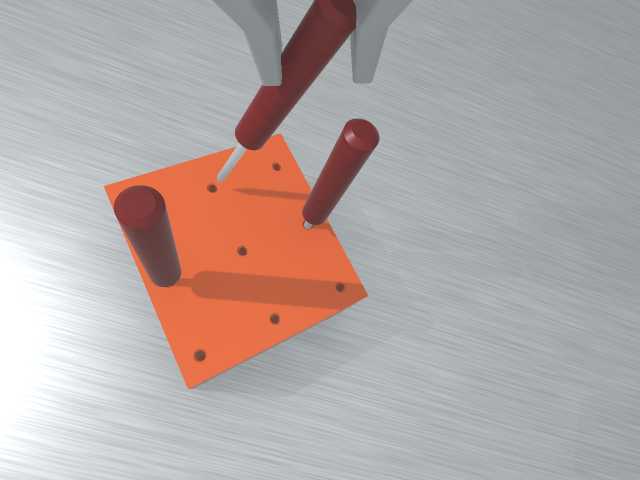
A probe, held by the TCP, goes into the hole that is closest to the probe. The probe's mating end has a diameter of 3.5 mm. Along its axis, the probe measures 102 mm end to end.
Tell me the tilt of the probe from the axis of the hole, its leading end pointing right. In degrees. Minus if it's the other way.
-15

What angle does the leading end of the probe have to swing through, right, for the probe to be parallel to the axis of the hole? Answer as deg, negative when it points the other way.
15

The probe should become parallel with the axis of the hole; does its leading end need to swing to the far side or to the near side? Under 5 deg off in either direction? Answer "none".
none

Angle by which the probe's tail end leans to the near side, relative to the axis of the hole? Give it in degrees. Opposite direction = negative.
2
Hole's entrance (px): (213,187)
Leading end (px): (218,181)
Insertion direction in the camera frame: [-0.25, 0.34, 0.91]
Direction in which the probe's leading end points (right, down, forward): [-0.50, 0.29, 0.82]
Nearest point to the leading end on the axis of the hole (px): (213,181)
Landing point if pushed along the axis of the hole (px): (217,188)
